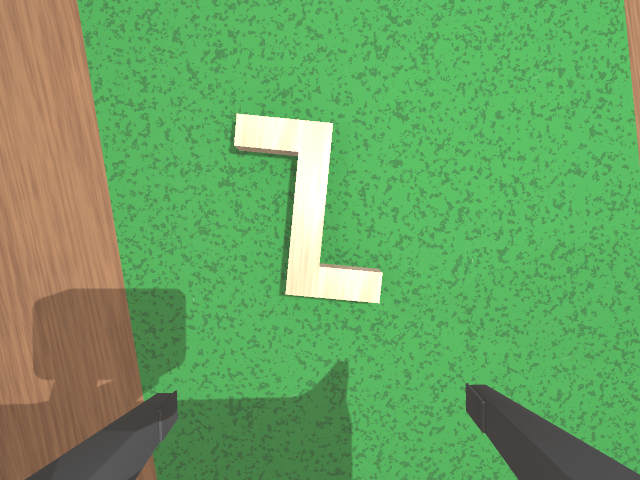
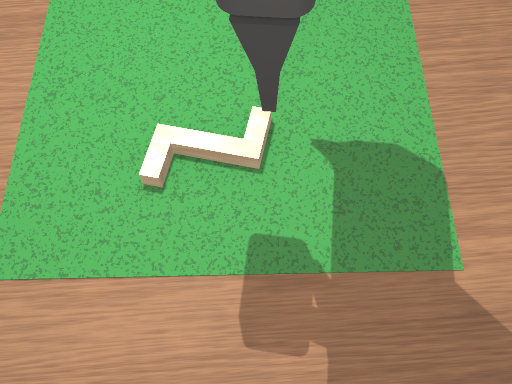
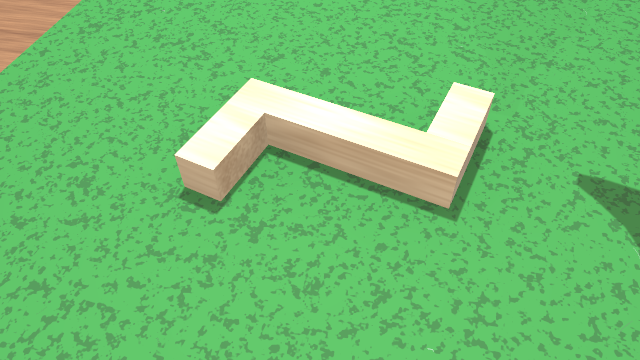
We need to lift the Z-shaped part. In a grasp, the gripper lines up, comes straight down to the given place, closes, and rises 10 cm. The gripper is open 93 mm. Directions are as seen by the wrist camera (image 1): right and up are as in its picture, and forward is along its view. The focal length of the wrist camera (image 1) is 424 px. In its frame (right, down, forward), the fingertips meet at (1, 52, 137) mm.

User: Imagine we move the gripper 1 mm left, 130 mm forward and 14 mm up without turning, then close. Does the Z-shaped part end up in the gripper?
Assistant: No

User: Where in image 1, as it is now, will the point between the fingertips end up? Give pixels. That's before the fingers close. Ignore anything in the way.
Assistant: (319, 299)

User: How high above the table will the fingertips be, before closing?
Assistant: 8 mm

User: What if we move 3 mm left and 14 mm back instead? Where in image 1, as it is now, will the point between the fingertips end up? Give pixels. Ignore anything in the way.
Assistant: (310, 419)

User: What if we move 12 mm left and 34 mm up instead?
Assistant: (284, 295)

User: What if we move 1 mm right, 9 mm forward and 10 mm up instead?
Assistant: (324, 361)

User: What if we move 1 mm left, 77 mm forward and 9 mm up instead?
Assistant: (319, 325)
